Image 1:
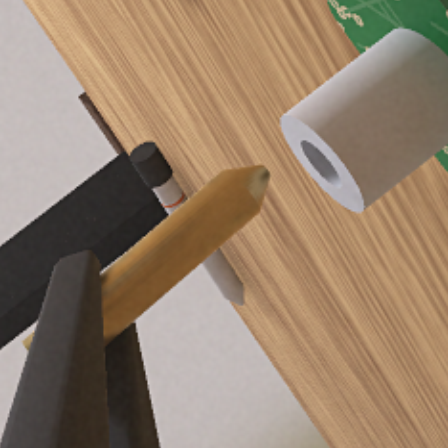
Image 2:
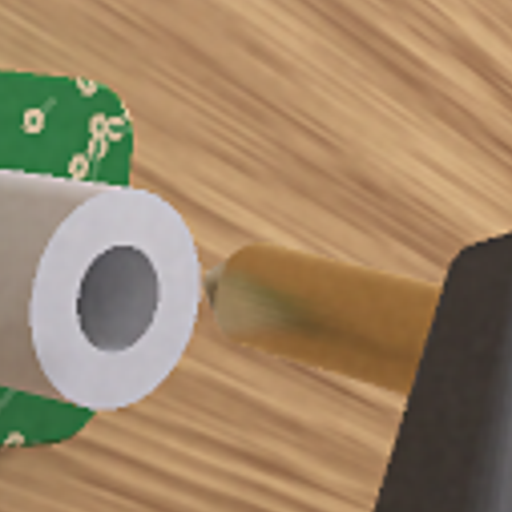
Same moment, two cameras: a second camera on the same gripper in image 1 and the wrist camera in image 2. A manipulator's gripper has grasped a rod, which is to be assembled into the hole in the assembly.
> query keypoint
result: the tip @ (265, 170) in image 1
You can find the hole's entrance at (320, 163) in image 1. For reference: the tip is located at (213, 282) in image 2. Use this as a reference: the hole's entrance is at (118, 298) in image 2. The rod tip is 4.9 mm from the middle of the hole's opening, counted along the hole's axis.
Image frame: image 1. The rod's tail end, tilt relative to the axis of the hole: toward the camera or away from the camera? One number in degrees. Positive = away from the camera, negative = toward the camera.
-3
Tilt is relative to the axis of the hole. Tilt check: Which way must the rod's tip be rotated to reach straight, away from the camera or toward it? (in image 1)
The tip must be rotated 3° toward the camera.
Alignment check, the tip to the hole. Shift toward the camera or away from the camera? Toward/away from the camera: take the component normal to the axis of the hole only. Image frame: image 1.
toward
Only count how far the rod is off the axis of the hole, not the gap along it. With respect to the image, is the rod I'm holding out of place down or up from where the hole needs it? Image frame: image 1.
up
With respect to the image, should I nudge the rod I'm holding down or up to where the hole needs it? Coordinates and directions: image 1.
down
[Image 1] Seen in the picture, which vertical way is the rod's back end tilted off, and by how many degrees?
Down, 3°
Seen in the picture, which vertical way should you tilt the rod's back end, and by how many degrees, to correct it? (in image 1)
Up, 3°
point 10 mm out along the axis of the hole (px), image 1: (248, 220)
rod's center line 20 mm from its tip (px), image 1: (126, 289)
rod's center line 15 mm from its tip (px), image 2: (396, 332)
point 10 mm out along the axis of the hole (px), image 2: (237, 322)
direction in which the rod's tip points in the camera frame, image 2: [-0.74, -0.11, 0.67]
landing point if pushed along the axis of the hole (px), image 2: (156, 271)
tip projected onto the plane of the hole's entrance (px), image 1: (300, 143)
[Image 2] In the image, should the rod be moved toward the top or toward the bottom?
Bottom
